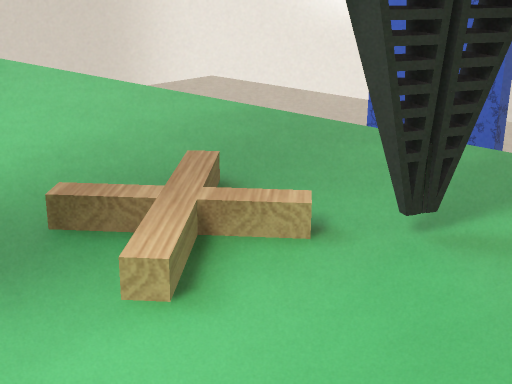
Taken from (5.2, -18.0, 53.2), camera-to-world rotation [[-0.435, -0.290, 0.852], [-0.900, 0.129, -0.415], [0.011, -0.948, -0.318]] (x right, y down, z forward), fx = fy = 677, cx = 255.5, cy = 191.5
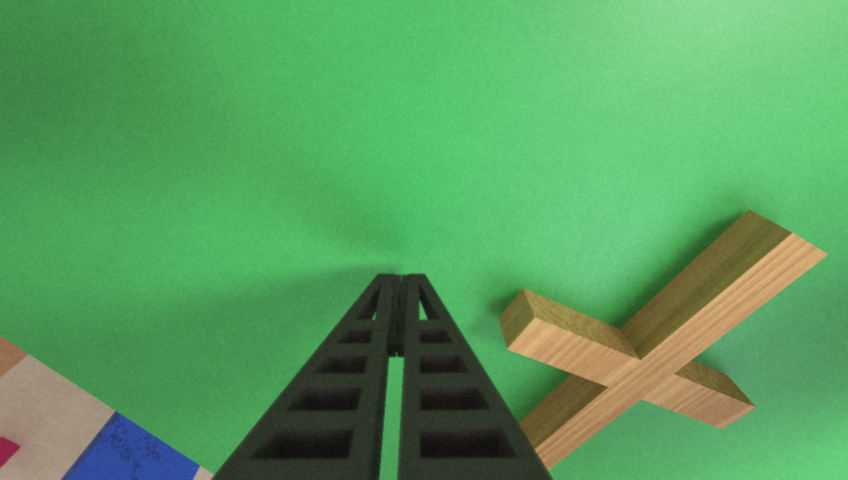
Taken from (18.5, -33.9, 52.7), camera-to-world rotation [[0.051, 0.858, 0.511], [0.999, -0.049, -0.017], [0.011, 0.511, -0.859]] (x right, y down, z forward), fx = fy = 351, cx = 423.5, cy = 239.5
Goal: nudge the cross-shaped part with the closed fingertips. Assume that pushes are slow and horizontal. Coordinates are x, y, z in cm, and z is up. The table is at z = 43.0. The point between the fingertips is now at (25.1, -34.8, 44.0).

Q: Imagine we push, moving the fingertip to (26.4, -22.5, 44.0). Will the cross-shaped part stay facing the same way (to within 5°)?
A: No.

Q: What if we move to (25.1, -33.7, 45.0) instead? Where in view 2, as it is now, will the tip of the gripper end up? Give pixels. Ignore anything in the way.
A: (439, 300)

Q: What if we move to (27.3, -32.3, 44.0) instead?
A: (481, 329)

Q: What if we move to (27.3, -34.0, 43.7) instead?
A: (432, 325)

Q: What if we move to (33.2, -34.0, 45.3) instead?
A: (439, 464)
